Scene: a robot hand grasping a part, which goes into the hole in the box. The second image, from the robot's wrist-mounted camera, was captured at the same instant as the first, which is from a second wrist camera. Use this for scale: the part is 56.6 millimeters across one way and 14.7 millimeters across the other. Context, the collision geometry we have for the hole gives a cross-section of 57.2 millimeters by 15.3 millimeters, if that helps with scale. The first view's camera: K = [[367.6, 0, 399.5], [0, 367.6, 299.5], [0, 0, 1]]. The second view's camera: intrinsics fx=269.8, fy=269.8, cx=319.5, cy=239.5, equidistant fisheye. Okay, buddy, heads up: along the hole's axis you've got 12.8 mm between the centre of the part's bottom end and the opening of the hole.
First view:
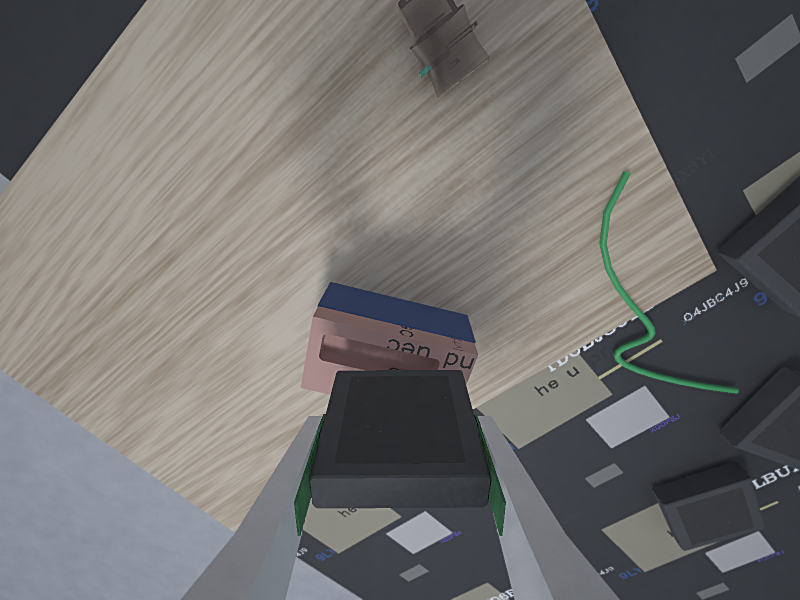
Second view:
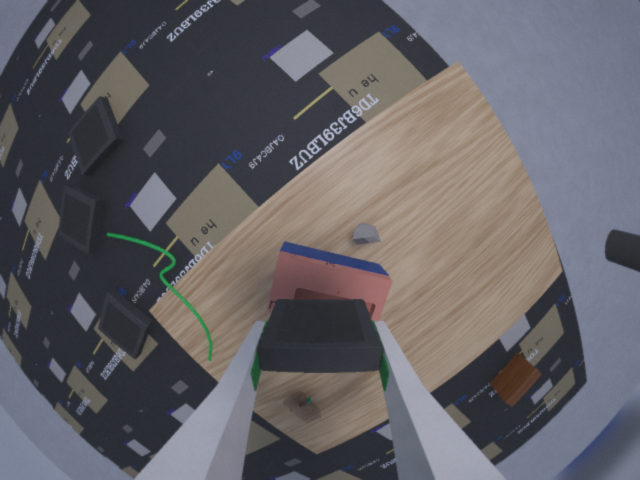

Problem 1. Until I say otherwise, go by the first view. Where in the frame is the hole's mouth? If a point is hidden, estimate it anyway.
(379, 360)

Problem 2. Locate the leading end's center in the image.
(399, 382)

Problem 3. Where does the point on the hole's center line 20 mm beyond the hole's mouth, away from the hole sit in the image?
(375, 385)

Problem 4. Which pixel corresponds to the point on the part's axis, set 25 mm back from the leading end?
(399, 422)

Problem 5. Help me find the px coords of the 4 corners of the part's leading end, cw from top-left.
(337, 370), (461, 370), (459, 394), (339, 395)

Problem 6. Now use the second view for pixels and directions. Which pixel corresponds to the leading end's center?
(320, 309)

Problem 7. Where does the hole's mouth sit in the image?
(334, 306)

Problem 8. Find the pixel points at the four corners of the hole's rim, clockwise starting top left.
(296, 287), (376, 304), (369, 322), (291, 307)

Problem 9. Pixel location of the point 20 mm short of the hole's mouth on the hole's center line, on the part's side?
(337, 319)

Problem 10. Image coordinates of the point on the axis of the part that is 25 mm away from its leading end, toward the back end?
(320, 328)

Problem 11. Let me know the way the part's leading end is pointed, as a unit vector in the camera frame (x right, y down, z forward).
[0.01, -0.18, 0.98]

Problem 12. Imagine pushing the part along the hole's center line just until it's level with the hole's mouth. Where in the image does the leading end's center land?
(319, 301)

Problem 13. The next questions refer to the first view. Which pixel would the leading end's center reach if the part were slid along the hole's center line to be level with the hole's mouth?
(400, 366)

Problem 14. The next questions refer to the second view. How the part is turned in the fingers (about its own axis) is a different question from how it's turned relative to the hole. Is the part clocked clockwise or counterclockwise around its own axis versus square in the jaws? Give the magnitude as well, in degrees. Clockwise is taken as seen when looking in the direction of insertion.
0°

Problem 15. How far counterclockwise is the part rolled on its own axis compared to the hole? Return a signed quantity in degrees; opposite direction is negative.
14

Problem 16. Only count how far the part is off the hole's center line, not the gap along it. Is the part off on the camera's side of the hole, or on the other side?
the camera's side

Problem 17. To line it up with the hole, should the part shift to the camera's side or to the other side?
the other side

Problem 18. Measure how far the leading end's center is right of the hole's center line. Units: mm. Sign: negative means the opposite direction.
-9.6

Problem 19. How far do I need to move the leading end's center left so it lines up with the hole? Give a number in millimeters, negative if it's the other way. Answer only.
-9.6

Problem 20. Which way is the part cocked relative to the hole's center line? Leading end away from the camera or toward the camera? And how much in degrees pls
away, 1°

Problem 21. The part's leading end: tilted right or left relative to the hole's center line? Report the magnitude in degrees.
right, 2°

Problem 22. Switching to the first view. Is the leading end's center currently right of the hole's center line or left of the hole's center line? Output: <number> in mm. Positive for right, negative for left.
10.4

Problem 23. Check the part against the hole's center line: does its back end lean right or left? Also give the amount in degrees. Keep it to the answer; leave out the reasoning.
right, 2°
